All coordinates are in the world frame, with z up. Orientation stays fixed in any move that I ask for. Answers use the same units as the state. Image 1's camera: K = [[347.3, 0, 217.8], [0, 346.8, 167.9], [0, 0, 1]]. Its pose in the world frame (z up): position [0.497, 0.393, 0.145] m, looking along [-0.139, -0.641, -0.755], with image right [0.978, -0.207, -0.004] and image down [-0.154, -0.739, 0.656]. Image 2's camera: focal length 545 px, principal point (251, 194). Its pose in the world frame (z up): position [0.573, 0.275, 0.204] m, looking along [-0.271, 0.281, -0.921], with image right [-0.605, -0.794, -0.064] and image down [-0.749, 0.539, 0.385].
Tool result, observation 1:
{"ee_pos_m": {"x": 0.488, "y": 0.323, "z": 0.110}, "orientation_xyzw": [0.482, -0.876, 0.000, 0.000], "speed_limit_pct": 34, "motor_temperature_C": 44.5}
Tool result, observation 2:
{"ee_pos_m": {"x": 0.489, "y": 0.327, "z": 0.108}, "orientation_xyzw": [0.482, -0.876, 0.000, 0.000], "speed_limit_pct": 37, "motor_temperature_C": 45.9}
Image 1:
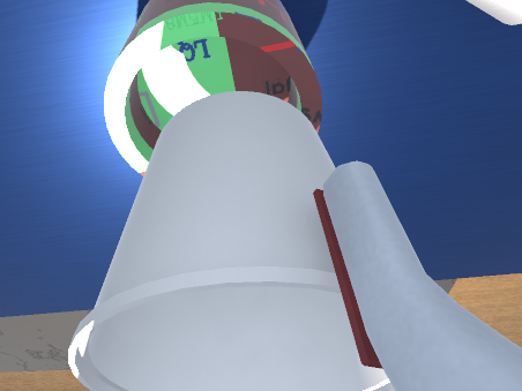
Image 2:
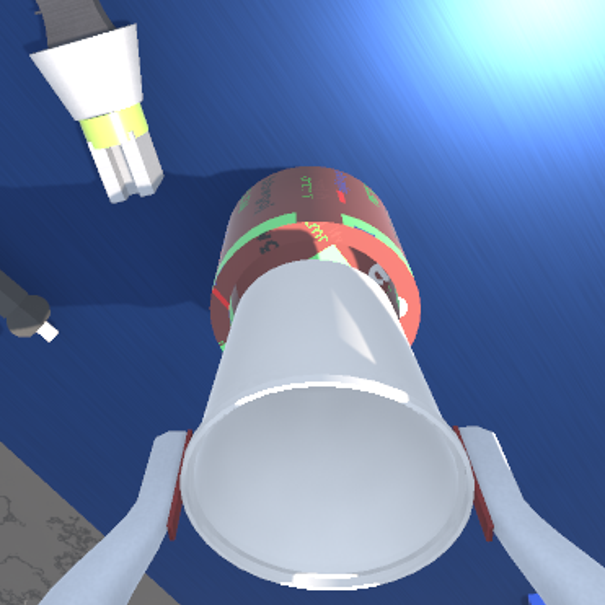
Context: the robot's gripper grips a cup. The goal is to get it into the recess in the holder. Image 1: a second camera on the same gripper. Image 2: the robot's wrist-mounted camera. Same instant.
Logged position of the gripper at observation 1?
{"x": 0.488, "y": 0.323, "z": 0.110}

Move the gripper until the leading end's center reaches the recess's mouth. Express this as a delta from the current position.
{"x": -0.007, "y": 0.004, "z": -0.018}
